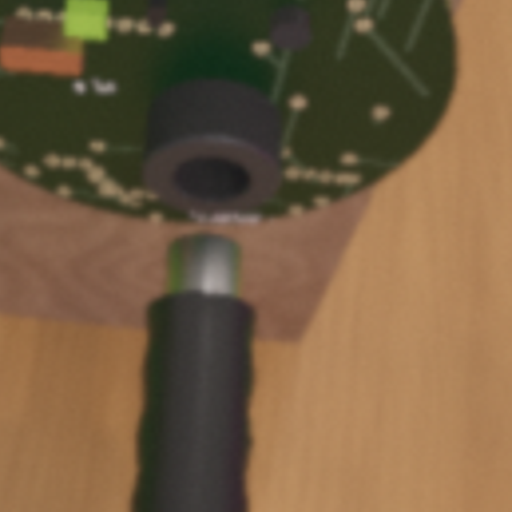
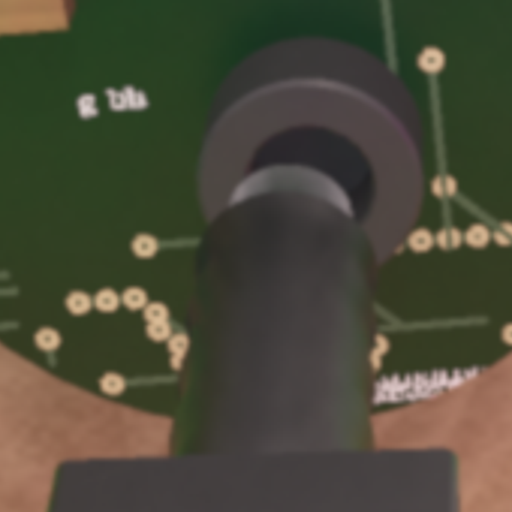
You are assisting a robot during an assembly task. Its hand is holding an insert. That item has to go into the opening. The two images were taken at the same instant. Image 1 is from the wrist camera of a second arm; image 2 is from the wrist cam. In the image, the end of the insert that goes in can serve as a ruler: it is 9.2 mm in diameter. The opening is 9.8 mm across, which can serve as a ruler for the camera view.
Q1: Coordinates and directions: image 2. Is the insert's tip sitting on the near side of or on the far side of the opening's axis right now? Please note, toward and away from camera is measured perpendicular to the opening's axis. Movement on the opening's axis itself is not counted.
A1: Near side

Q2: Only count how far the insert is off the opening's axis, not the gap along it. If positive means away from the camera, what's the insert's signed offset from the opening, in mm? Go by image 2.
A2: -3 mm

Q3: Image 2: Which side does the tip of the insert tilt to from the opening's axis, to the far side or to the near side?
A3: Near side

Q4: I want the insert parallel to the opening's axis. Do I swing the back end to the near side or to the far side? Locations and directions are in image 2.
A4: Near side

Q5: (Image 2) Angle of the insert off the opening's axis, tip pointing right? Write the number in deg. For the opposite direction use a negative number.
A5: -1
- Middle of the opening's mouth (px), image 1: (211, 180)
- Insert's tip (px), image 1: (205, 249)
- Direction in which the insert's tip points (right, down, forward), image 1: [0.09, -0.89, 0.45]
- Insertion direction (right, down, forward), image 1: [0.09, -0.86, 0.50]
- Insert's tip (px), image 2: (290, 218)
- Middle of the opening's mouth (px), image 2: (309, 187)
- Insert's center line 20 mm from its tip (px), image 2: (279, 359)
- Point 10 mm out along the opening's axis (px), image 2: (304, 242)
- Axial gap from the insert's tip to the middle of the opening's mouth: 12 mm
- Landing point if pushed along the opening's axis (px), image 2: (297, 154)
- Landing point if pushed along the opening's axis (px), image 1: (209, 167)
